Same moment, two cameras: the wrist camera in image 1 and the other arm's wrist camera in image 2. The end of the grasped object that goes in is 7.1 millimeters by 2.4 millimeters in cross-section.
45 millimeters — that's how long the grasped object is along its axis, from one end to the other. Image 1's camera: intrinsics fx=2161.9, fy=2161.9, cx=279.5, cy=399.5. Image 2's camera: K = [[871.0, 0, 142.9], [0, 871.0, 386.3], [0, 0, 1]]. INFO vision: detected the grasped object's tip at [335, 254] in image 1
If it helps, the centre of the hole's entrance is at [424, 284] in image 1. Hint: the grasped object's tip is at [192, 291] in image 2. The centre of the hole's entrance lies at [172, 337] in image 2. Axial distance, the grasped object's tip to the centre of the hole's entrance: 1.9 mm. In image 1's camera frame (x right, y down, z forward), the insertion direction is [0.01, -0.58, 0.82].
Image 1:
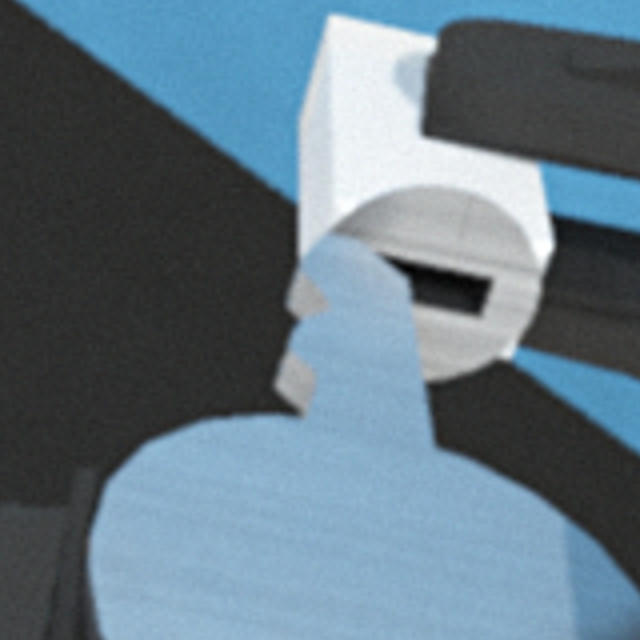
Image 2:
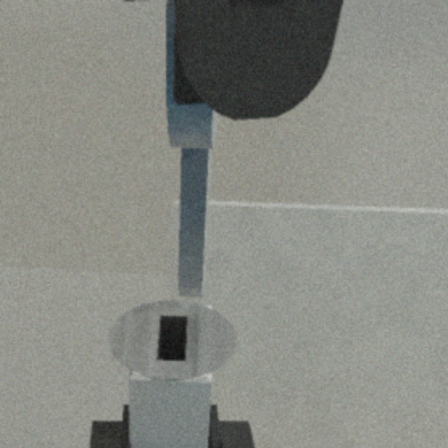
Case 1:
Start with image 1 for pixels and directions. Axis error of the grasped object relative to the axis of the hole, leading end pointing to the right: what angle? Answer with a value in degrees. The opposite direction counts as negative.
-2

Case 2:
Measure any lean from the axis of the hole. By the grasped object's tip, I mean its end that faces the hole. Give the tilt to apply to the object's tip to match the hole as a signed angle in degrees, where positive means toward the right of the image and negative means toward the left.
+2°

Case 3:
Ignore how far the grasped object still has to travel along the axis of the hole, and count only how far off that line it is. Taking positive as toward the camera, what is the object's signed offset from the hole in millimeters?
+3.5 mm

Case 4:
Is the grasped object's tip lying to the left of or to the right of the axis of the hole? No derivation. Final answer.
left

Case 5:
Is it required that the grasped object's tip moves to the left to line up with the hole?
no
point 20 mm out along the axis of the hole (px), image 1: [444, 501]
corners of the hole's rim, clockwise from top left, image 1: [367, 249], [496, 277], [481, 318], [354, 291]
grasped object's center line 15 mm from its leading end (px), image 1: [352, 415]
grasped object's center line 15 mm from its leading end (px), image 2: [196, 161]
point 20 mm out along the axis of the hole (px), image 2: [176, 154]
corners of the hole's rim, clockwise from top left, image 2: [160, 315], [187, 316], [185, 361], [156, 360]
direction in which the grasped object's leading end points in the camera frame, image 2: [0.01, 0.73, 0.68]
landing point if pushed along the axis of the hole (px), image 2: [191, 305]
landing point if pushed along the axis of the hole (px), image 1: [335, 237]

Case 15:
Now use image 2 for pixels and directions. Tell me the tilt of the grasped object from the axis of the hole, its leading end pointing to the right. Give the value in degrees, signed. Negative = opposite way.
0
